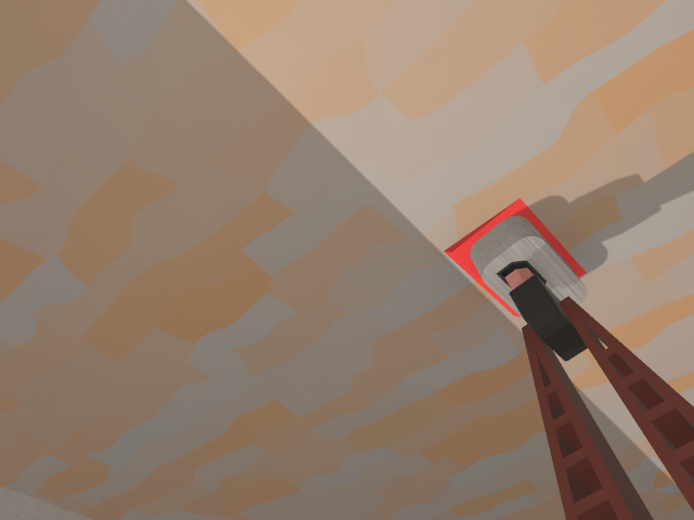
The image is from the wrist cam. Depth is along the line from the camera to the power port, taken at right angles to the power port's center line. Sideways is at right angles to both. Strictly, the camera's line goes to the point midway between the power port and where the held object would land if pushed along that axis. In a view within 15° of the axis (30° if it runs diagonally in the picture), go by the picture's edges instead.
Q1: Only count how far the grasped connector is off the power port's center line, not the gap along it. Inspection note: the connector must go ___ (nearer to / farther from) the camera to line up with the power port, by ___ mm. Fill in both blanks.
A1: Nearer to, 1 mm
